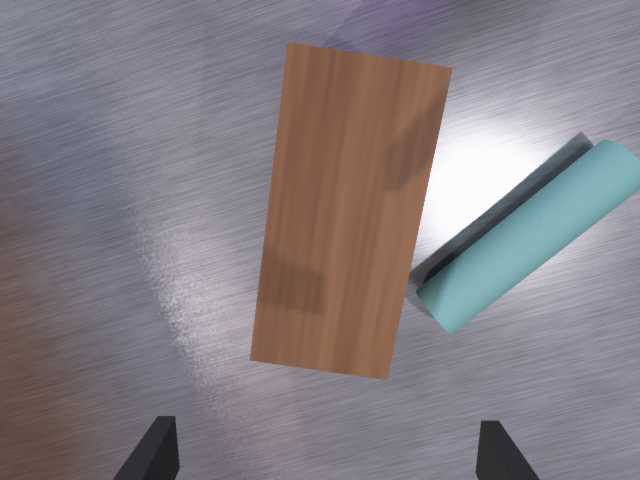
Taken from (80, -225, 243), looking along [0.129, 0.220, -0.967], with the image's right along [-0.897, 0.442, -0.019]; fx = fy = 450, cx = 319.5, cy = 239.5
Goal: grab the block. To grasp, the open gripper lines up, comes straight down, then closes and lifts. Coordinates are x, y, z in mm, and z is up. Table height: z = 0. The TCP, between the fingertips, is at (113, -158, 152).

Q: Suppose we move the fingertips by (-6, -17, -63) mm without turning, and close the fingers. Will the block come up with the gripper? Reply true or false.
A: false

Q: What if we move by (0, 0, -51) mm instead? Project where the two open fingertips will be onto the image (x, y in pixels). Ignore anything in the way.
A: (225, 341) and (431, 344)
